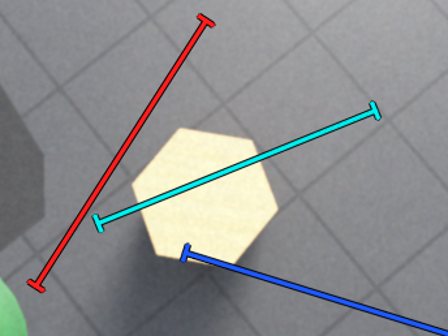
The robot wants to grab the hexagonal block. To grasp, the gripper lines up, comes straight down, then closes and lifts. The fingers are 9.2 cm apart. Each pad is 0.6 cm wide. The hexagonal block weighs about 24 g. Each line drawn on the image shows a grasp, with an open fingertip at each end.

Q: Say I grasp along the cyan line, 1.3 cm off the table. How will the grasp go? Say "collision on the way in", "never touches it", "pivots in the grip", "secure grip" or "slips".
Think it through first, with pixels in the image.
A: Open fingertips: (98, 223) and (375, 110)
Way in: clear.
The fingers overlap it by 2.9 cm from their tips.
Width at the pads: 3.3 cm
Once gripped, the pads press on it head-on.
Weight: about 24 g
Center of mass: (206, 201), 0.7 cm horizontally from the middle of where it's gripped
The pads can hold that.
Answer: secure grip
